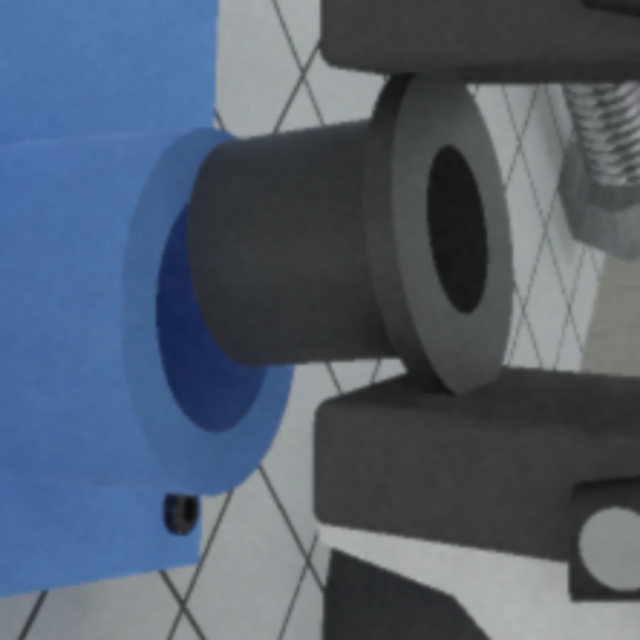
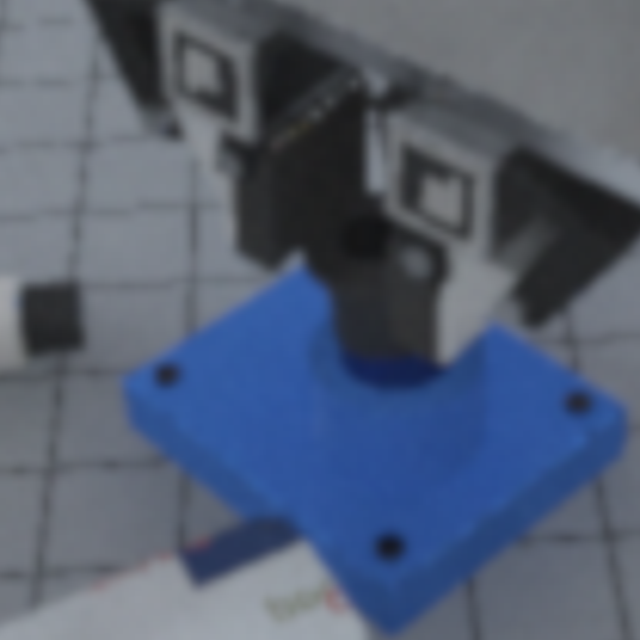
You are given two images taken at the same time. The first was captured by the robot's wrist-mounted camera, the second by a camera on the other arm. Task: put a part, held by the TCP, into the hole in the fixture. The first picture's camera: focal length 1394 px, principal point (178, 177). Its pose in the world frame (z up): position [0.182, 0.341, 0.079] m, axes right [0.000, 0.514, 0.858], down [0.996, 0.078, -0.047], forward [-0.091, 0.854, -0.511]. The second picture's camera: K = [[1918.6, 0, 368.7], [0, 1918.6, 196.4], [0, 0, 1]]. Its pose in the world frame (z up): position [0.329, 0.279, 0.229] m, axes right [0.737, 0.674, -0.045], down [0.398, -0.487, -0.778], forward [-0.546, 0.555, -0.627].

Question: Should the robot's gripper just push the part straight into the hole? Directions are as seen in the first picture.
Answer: No. Swing the part's back end 4° toward the bottom of the picture, pivoting on its leading end. Move the part 4.2 mm toward the bottom of the picture and 2.8 mm toward the viewer. Then guide it straight in.
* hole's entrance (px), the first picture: (219, 309)
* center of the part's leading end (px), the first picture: (246, 252)
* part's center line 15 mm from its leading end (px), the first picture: (433, 231)
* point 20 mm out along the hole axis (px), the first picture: (481, 309)
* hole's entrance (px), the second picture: (397, 349)
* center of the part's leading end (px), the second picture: (388, 323)
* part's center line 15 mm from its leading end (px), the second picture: (378, 247)
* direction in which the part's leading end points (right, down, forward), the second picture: [0.11, 0.80, 0.59]
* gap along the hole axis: 0.8 mm
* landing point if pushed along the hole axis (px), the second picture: (388, 327)
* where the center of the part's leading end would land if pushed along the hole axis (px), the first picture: (237, 252)
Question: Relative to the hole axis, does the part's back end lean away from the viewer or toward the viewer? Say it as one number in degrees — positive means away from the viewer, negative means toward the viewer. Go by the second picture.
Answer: 3
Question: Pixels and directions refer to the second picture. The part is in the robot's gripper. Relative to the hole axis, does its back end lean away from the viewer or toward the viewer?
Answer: away
